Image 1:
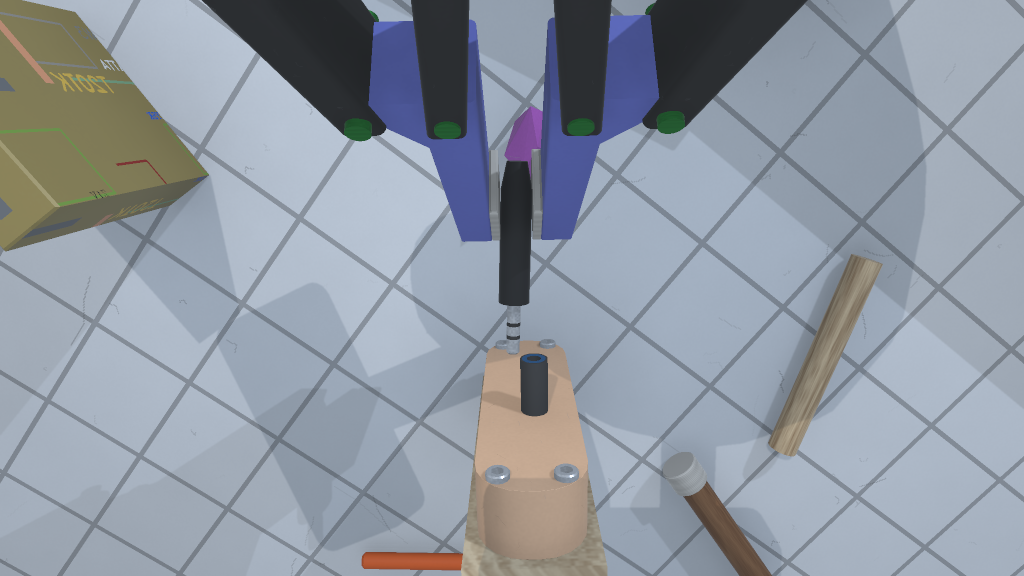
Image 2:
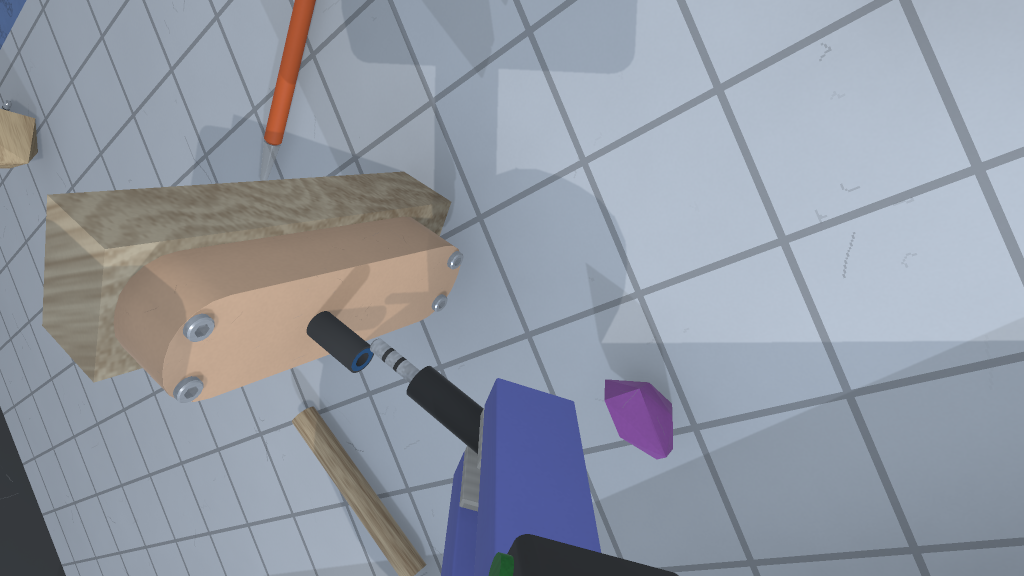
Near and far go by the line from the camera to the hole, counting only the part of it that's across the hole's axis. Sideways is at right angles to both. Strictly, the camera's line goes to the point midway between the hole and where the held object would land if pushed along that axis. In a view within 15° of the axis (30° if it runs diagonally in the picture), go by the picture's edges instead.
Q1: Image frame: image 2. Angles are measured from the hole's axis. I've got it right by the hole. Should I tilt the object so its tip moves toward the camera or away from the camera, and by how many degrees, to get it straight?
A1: Tip away from the camera, 3.2°
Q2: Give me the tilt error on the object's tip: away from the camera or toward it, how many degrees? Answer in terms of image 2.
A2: Toward the camera, 3.2°
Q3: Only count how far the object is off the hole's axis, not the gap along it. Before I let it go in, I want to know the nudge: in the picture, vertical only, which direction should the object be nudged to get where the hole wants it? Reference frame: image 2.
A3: Down
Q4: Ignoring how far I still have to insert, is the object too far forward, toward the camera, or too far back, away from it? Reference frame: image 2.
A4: It's too far forward.
